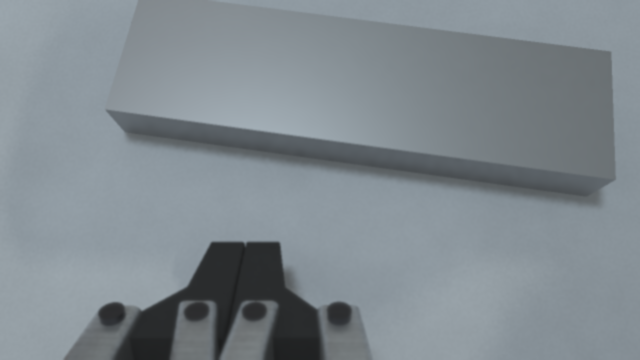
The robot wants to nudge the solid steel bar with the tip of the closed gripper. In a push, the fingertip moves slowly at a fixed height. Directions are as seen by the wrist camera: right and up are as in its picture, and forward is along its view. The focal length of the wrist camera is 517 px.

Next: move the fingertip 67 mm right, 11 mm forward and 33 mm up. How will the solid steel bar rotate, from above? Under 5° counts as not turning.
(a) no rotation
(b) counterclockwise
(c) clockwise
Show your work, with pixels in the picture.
The push goes from (247, 272) to (516, 134).
In the picture, it goes mostly right.
The center of mass is at (361, 93).
The push's line passes below the center of mass.
Pushing right, below the center of mass, turns it counterclockwise.
Answer: b

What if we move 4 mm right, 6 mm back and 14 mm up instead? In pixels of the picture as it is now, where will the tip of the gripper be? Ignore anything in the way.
(262, 215)

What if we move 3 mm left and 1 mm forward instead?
(233, 272)
